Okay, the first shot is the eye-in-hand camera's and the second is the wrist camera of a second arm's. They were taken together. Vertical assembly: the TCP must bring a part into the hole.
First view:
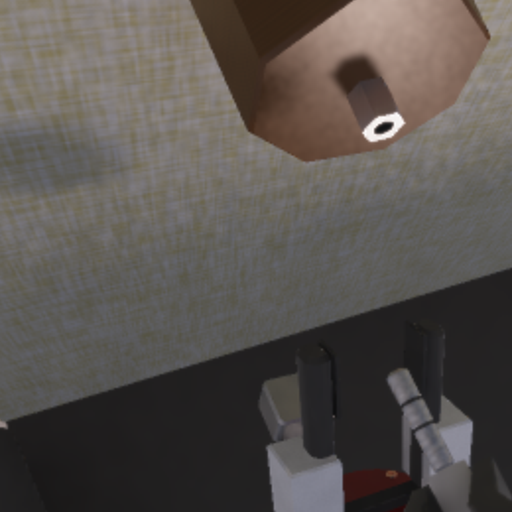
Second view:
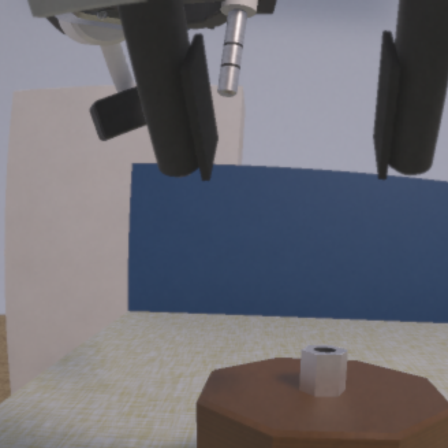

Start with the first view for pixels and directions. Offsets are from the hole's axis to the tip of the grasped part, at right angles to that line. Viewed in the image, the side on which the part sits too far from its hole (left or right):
Left

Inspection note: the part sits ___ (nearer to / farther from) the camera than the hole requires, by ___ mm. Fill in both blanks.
Nearer to, 26 mm

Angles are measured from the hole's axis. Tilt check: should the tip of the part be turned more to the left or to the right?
right

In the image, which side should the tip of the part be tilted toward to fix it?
Right
